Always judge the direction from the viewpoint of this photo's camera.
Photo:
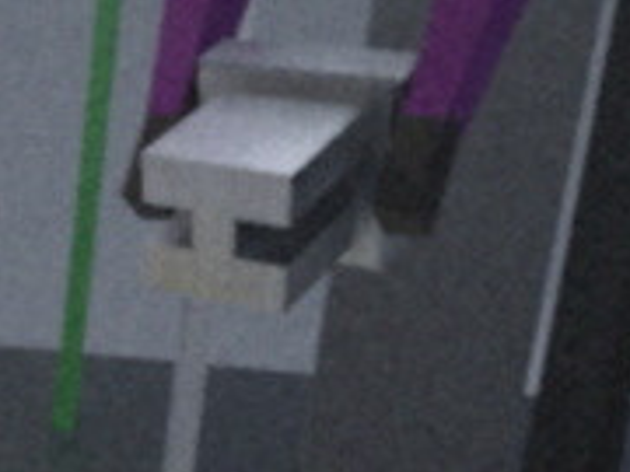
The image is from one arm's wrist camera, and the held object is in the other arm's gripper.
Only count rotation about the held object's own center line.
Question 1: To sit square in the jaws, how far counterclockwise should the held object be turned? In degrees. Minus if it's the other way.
+5
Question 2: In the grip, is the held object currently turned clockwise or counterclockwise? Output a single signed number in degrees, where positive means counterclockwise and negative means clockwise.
-5
